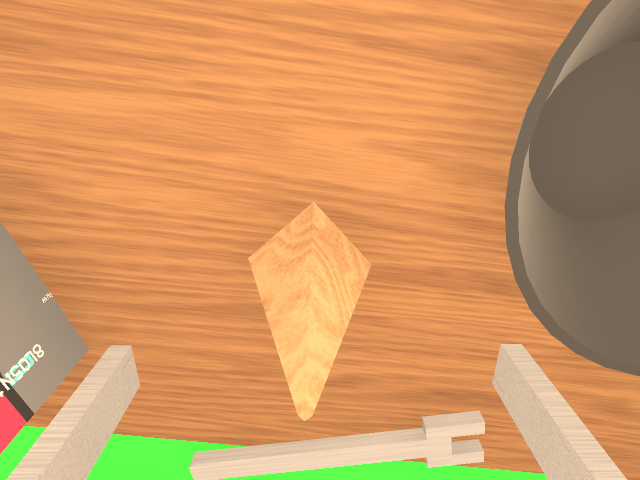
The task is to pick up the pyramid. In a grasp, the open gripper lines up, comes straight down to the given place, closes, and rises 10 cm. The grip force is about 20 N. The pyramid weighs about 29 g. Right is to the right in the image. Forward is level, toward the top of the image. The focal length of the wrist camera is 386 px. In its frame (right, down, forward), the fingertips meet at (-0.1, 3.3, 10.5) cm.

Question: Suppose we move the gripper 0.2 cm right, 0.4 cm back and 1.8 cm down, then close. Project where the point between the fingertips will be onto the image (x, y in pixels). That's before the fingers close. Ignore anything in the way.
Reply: (321, 333)

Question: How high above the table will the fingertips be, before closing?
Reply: 5.5 cm

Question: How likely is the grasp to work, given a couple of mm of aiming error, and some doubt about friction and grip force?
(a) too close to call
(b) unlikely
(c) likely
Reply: c

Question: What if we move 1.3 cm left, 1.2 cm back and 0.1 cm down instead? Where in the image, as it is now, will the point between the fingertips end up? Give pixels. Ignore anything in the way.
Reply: (273, 393)

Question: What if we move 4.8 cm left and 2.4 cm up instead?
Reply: (93, 439)
